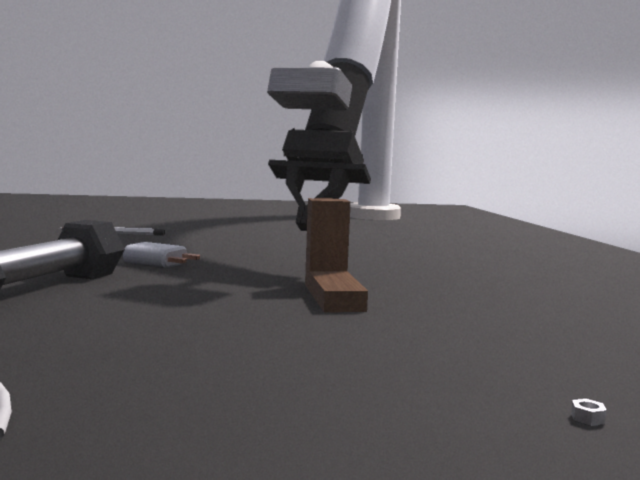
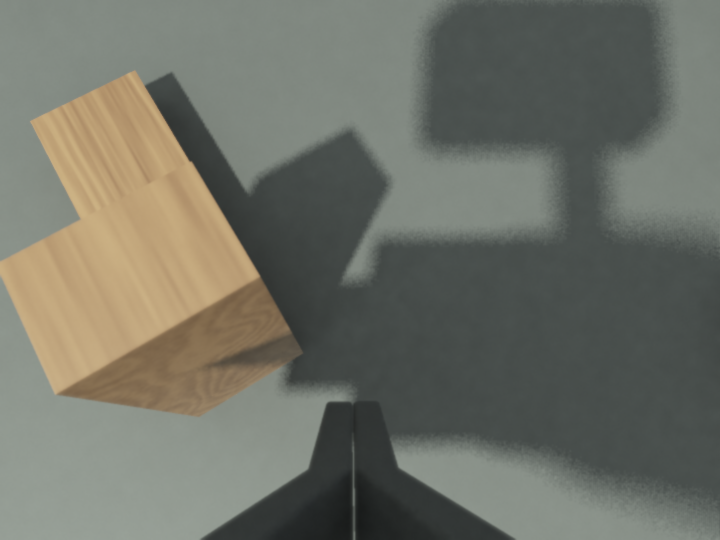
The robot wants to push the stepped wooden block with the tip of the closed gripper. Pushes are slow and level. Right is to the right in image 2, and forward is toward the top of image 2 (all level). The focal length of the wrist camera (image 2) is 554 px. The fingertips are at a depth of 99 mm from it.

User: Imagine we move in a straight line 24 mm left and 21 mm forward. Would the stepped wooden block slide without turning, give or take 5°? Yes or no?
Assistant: Yes
